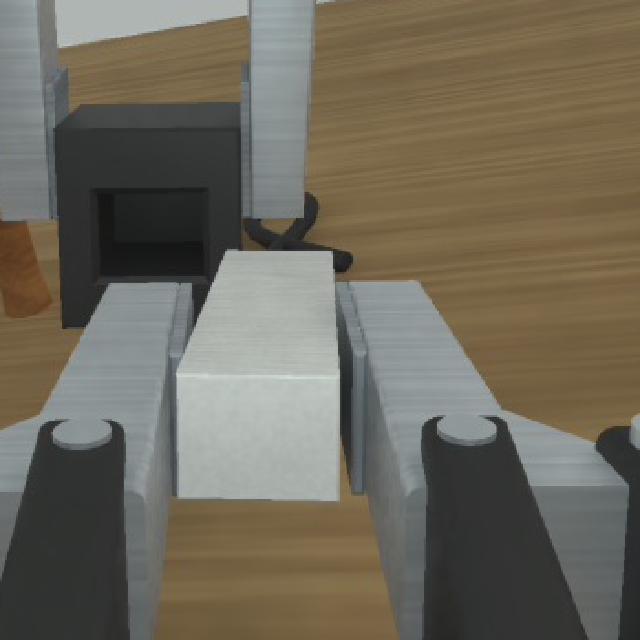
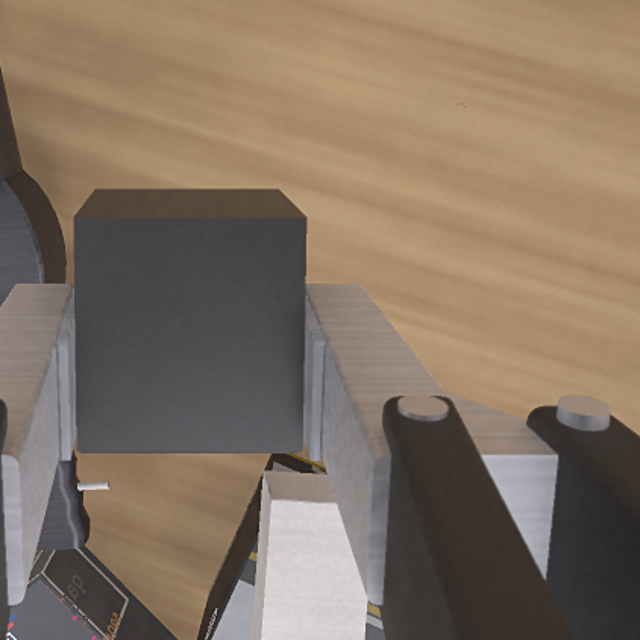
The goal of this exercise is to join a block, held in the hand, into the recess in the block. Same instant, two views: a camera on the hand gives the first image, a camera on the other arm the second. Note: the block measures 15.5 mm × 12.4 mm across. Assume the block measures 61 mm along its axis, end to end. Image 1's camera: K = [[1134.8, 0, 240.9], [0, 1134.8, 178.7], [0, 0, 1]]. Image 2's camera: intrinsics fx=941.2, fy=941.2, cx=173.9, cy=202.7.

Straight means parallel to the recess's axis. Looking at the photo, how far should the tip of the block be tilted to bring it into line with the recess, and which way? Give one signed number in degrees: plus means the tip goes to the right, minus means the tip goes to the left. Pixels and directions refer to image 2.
-3°
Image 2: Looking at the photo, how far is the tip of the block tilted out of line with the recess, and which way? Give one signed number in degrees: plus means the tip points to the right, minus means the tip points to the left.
3°
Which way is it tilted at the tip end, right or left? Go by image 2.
right
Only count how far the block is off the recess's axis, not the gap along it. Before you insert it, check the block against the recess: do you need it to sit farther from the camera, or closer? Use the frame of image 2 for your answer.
Closer
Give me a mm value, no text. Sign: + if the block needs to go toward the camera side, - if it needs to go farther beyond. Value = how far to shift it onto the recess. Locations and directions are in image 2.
6.7
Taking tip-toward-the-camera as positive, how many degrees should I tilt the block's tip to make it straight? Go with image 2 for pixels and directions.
4 degrees
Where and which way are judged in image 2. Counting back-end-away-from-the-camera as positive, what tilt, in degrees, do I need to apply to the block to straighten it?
4 degrees
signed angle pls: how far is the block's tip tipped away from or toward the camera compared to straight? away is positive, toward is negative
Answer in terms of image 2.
+4°
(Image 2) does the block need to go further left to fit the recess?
yes
